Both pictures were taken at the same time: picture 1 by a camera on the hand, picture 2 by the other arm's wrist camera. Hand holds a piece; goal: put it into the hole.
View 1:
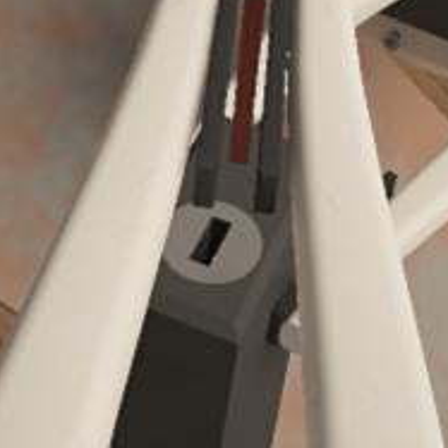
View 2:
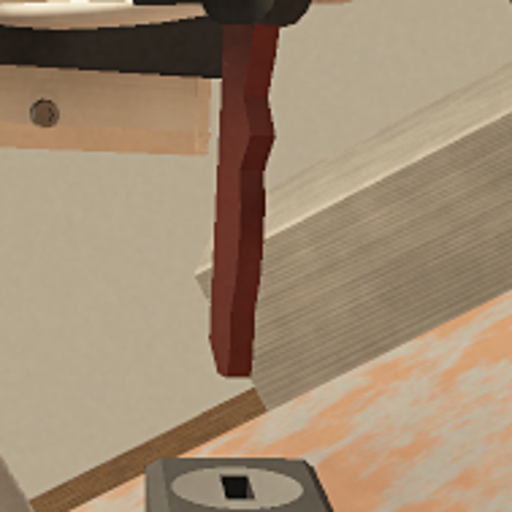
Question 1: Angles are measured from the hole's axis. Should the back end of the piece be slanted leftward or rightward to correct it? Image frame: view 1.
It should be slanted rightward.
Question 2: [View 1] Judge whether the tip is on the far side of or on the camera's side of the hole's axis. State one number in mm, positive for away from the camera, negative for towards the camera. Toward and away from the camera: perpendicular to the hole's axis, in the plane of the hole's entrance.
3
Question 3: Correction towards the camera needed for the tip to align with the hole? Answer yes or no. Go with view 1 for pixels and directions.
Yes
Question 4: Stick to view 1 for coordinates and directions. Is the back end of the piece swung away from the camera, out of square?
No
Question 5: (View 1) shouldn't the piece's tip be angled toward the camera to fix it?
yes
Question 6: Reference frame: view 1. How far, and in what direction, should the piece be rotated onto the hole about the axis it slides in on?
18 degrees clockwise
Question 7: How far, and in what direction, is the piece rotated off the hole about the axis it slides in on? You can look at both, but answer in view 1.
18 degrees counterclockwise
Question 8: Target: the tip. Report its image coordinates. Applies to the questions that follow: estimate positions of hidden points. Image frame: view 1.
(238, 156)
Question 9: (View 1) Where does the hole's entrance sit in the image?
(210, 241)
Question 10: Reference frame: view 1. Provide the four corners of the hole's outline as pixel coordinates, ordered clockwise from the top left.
(212, 215), (232, 223), (209, 267), (188, 259)
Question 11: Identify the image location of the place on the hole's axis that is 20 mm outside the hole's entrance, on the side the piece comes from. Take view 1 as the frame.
(227, 129)
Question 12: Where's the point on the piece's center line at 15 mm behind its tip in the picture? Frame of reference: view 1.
(247, 72)
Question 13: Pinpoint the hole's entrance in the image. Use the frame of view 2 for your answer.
(237, 487)
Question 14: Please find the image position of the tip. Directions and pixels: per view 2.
(234, 375)
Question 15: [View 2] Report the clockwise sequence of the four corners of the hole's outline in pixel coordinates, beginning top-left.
(219, 475), (247, 475), (255, 500), (226, 500)
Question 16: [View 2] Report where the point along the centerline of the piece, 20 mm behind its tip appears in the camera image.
(245, 169)
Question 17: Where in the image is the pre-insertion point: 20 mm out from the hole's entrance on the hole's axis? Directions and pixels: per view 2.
(244, 296)
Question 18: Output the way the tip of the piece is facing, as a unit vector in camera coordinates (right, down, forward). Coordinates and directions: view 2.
[-0.06, 0.97, 0.24]
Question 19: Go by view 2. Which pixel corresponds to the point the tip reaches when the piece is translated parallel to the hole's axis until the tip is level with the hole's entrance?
(229, 498)
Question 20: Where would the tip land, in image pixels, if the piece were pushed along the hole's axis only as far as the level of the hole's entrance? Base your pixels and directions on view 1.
(228, 226)
